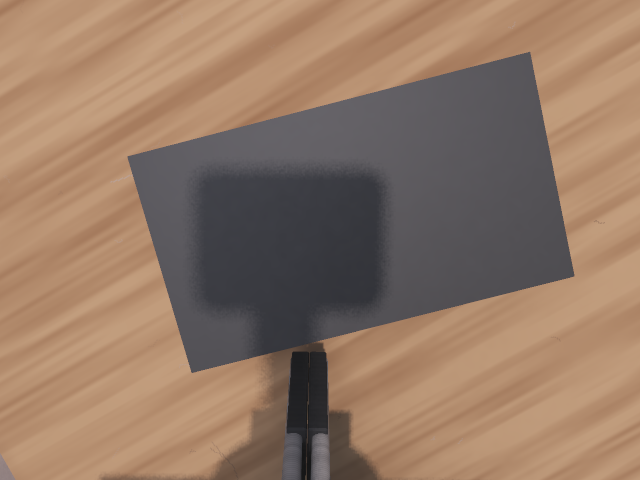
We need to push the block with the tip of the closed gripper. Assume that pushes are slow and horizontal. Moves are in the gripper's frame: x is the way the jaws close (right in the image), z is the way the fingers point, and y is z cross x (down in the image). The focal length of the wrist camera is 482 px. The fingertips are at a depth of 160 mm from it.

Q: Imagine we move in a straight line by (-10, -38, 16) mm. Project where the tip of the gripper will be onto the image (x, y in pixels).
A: (281, 256)

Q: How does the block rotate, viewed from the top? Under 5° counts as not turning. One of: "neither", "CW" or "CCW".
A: CW
